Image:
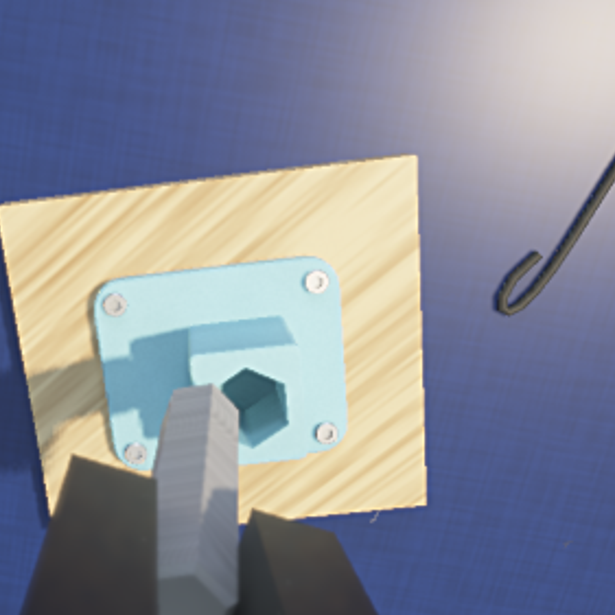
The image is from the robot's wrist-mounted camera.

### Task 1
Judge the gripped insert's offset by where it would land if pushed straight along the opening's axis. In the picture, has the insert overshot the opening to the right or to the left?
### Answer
It has overshot to the left.
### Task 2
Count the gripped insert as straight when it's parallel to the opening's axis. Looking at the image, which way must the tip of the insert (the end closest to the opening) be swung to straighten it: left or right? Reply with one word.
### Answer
left
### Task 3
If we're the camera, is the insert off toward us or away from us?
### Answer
toward us
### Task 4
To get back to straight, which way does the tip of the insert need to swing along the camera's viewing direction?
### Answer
Away from the camera
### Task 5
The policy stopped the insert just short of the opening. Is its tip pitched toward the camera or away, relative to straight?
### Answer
Its tip is pitched toward the camera.
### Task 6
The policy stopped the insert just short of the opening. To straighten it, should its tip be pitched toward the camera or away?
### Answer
Its tip should be pitched away from the camera.
